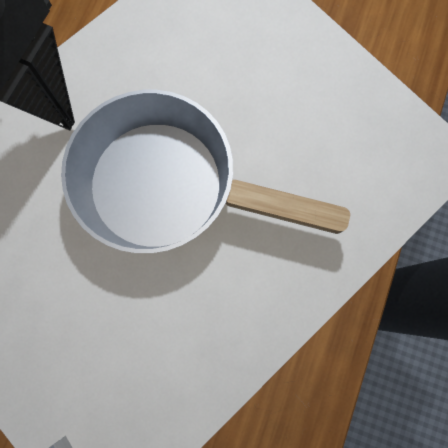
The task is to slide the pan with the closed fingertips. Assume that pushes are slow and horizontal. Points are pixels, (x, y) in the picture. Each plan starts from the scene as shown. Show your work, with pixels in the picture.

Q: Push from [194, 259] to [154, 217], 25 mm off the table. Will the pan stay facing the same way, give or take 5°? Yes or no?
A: Center of mass: [160, 181]
Looking along the push, its line passes 28 mm left of the center of mass.
Pushing on the left turns it clockwise.
Answer: No

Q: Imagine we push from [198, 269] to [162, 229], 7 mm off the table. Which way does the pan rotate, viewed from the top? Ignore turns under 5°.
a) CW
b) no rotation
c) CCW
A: Center of mass: [160, 181]
Looking along the push, its line passes 29 mm left of the center of mass.
Pushing on the left turns it clockwise.
Answer: a
